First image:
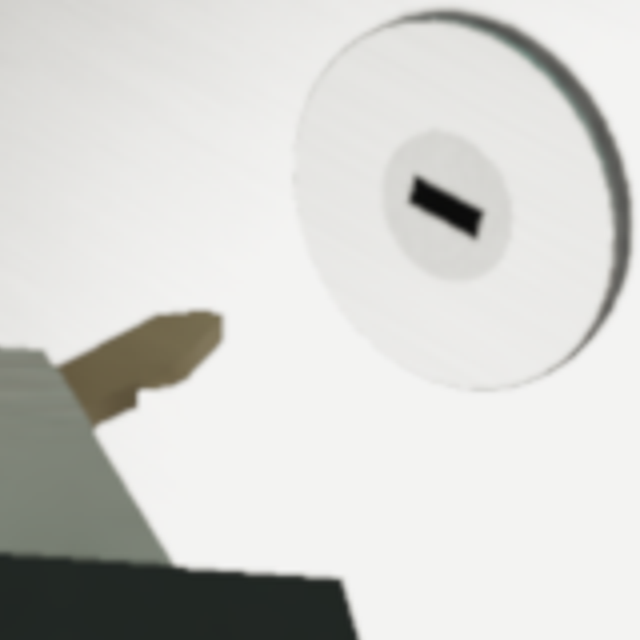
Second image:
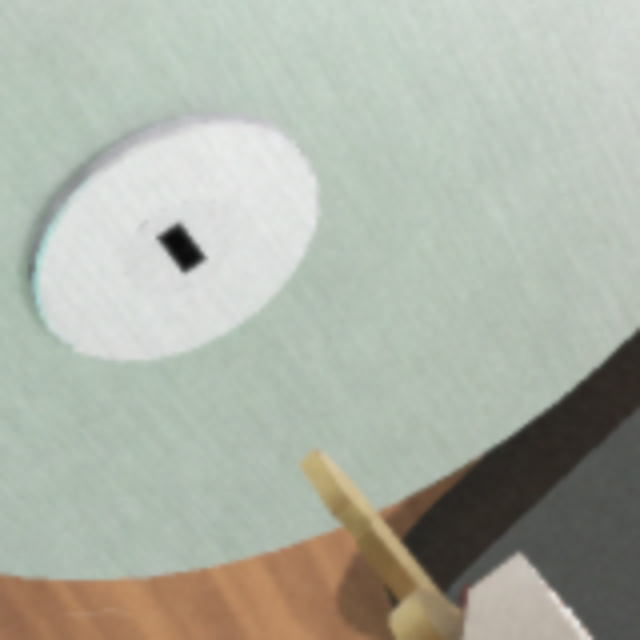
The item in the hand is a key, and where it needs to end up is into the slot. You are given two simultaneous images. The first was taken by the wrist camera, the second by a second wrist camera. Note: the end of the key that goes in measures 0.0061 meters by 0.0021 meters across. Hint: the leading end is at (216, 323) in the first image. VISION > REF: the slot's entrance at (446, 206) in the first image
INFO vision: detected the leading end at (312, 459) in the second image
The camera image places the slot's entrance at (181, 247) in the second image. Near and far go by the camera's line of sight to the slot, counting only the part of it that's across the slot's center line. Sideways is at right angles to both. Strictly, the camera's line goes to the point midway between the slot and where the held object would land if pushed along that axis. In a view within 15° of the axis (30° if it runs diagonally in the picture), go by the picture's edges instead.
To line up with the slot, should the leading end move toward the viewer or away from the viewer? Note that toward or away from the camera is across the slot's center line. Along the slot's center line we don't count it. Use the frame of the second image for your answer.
Away
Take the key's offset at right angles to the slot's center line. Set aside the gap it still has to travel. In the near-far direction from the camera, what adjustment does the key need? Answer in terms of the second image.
Move it farther from the camera.
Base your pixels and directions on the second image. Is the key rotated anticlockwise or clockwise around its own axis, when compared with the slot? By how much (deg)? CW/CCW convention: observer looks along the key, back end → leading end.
Anticlockwise, 11°
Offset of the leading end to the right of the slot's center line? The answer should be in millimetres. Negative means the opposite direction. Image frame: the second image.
0
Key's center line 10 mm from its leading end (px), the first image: (123, 374)
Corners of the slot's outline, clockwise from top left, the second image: (154, 236), (179, 220), (207, 258), (183, 274)
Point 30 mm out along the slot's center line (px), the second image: (314, 458)
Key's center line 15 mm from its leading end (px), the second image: (400, 572)
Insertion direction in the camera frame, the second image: [-0.47, -0.64, 0.61]
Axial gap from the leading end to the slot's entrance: 31 mm
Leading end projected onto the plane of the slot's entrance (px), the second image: (173, 239)
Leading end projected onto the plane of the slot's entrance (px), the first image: (463, 214)
